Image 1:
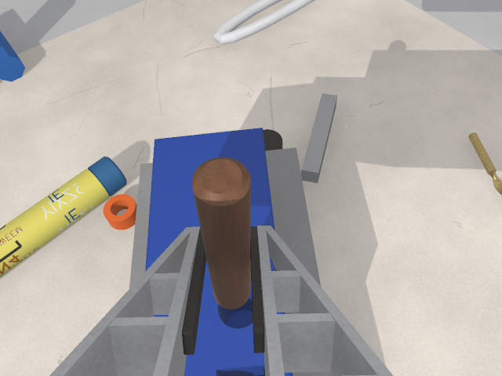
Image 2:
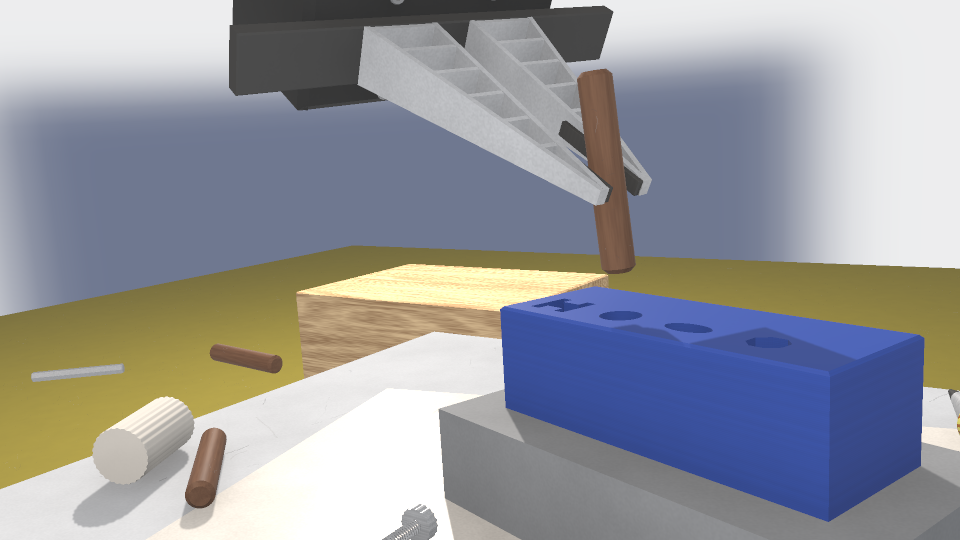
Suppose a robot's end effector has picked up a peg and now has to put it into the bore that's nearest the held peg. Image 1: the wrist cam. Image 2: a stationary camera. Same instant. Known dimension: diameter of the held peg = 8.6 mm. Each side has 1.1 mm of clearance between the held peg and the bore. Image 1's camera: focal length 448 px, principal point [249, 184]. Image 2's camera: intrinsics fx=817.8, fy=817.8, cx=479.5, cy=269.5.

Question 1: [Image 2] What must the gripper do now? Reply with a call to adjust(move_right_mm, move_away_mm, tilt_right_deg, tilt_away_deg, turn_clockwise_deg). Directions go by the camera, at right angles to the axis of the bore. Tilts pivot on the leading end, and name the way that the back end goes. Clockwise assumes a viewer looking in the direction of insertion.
adjust(0.0, -0.8, 5, 1, 0)
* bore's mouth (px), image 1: [238, 307]
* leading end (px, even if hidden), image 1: [232, 292]
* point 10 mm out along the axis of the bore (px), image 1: [234, 292]
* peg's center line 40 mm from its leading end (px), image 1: [224, 209]
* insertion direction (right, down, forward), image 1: [0.08, 0.58, 0.81]
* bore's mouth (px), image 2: [620, 315]
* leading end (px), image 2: [619, 271]
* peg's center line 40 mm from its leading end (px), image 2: [598, 111]
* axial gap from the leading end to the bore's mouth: 11 mm
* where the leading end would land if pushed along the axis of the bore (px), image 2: [620, 314]
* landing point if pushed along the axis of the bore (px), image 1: [236, 309]

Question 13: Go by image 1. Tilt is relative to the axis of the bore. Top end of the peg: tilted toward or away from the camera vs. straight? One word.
toward

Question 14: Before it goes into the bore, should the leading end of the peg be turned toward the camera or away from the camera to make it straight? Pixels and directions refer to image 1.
toward
